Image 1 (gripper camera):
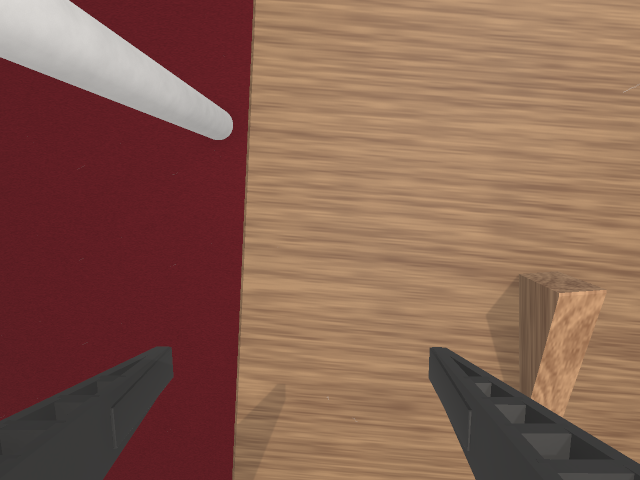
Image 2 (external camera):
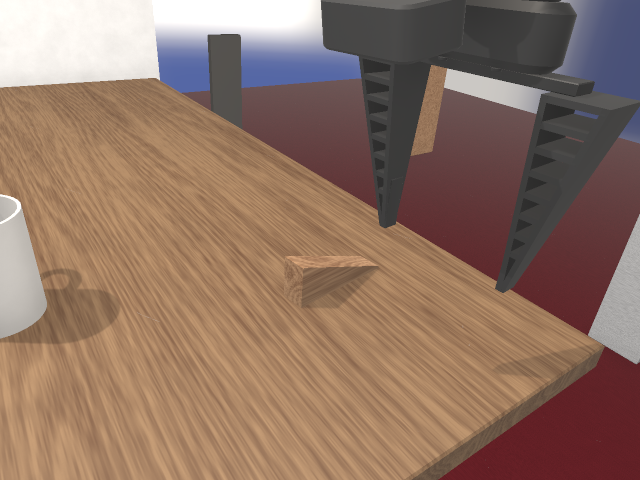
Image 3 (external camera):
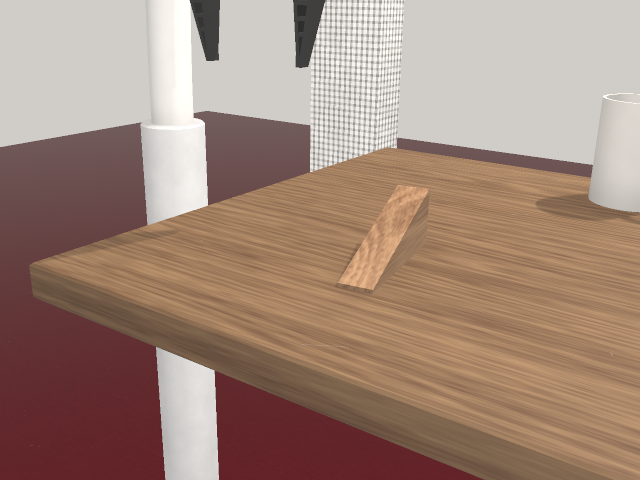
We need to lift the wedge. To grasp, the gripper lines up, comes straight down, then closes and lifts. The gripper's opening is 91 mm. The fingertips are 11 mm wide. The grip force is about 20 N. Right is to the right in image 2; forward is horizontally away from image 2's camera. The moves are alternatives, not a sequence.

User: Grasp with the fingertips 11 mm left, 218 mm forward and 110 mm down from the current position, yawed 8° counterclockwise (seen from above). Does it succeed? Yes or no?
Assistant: No

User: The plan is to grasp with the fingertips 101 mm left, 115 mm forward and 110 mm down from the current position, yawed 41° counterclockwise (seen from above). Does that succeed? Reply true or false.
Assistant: false

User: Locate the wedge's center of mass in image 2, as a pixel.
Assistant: (322, 274)
